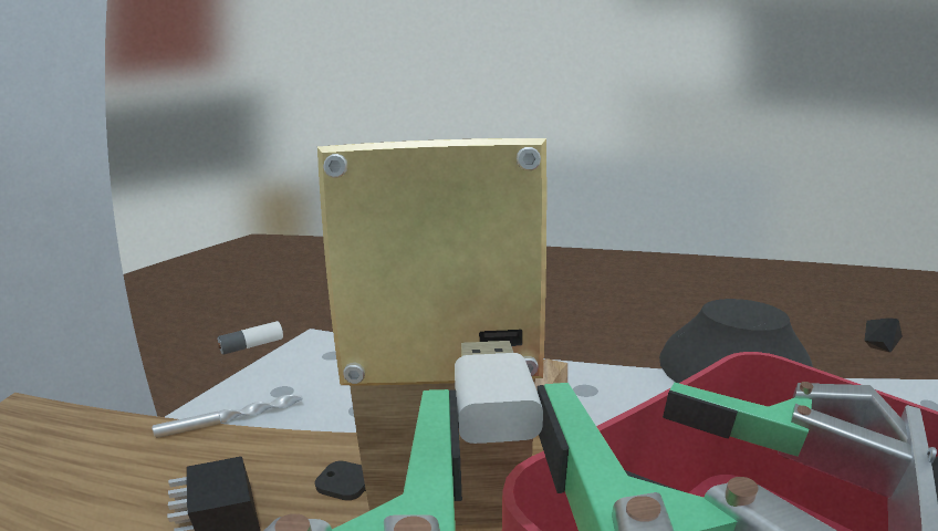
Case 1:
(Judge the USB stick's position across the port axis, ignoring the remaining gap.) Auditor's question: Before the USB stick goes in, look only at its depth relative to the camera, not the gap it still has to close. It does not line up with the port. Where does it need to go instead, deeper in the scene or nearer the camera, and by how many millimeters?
Deeper in the scene, 7 mm
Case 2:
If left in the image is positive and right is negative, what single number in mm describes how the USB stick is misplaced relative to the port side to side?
+5 mm
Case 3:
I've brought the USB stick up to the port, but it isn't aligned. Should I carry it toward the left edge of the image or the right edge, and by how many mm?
The right edge, 5 mm
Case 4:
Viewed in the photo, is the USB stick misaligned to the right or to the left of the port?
Left
